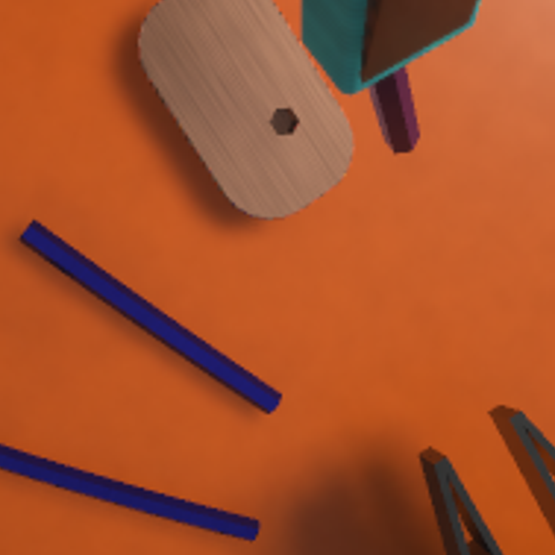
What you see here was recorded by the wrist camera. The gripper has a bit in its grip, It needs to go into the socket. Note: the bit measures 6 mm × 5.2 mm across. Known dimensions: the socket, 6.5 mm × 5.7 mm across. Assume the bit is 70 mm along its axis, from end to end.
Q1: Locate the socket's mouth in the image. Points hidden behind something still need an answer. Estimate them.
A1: [284, 121]
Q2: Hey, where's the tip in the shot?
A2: [402, 138]
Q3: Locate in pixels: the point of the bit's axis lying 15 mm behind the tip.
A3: [394, 106]
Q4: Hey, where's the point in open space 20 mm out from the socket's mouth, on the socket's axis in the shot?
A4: [301, 121]
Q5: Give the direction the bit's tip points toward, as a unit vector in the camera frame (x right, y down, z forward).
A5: [0.16, 0.30, 0.94]
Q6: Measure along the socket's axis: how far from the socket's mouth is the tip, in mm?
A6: Can't tell exactly from nearly end-on: roughly 56 to 79 mm. A look from the side would settle it.
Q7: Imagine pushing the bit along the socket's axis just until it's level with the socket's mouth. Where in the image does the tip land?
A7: [324, 135]
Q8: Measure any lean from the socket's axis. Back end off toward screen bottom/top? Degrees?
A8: Toward screen top, 19°
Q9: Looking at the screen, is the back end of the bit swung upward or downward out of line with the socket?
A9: upward
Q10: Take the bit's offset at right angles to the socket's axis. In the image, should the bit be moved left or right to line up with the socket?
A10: Left
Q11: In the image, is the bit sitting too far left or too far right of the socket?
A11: Right
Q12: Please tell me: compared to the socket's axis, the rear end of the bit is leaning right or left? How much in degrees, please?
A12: 21° left
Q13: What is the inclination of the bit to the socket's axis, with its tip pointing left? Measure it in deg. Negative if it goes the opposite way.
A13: -21
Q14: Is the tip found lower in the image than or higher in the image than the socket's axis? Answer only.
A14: Lower
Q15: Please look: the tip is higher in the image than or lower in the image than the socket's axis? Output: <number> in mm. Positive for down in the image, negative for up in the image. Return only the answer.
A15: 3.0
